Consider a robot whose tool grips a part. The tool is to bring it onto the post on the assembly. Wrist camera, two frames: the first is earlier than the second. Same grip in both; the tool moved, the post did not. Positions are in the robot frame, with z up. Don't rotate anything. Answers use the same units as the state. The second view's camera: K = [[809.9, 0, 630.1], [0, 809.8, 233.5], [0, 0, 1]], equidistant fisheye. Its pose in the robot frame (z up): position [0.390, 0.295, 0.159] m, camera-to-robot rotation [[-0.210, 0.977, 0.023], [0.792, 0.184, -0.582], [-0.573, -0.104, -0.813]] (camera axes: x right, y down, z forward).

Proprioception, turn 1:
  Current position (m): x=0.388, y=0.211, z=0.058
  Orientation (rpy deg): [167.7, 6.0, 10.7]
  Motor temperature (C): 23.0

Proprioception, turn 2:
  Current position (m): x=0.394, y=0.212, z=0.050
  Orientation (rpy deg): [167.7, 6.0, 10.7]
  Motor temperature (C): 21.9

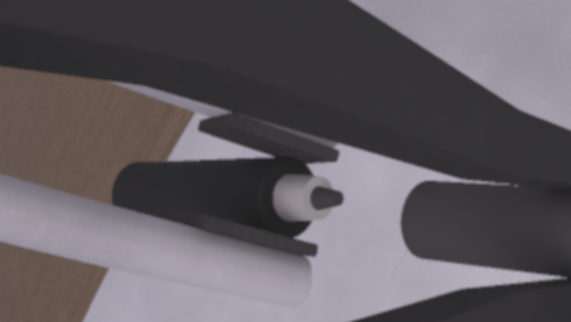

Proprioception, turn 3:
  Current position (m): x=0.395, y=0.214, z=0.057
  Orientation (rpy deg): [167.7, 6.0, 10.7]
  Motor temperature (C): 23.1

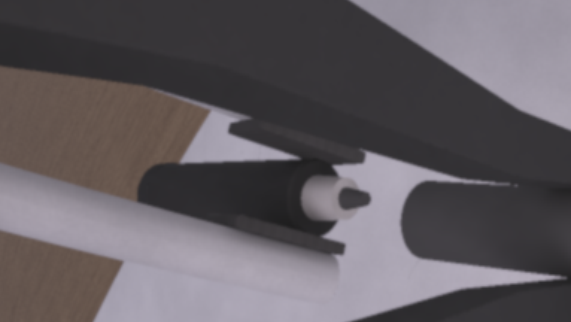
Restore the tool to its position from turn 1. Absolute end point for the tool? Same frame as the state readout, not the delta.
x=0.388, y=0.211, z=0.058
